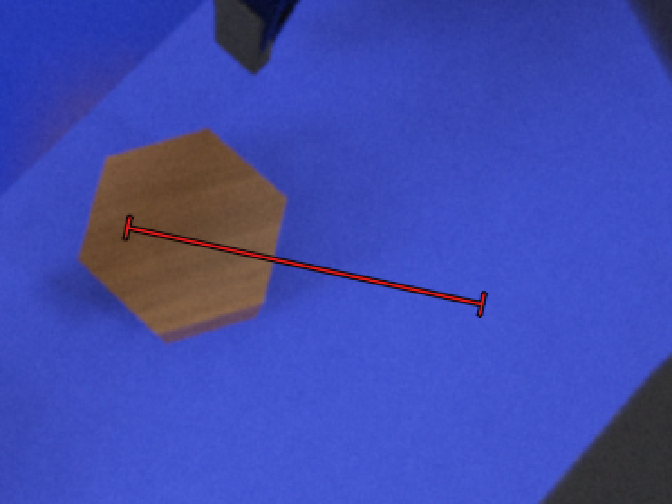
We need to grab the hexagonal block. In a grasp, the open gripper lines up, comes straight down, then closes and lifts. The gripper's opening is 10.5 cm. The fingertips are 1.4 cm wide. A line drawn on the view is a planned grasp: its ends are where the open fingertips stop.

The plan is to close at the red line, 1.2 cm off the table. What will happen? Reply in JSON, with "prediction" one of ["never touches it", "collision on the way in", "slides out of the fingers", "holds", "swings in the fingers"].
{"prediction": "collision on the way in"}
